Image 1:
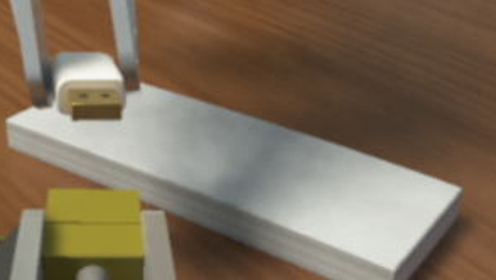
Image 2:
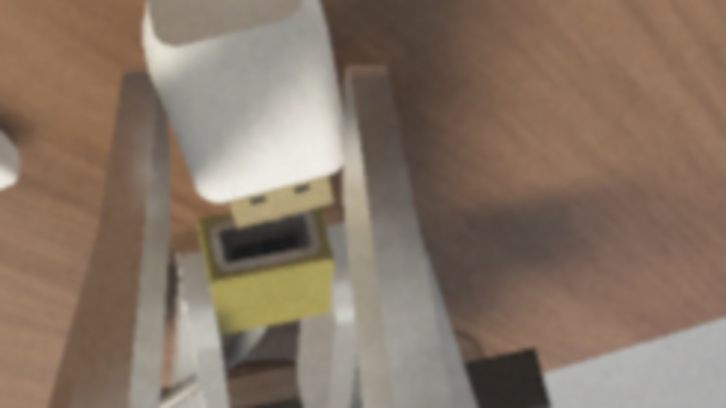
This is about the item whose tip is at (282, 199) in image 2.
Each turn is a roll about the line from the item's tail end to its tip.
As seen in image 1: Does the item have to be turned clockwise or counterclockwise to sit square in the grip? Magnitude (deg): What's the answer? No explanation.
counterclockwise, 11 deg
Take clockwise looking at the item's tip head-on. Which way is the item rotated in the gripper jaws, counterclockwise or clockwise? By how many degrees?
clockwise, 11 deg
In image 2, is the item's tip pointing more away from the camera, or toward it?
away
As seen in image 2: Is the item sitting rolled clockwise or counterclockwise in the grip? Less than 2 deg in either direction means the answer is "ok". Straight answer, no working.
counterclockwise
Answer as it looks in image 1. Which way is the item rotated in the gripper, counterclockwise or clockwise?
clockwise
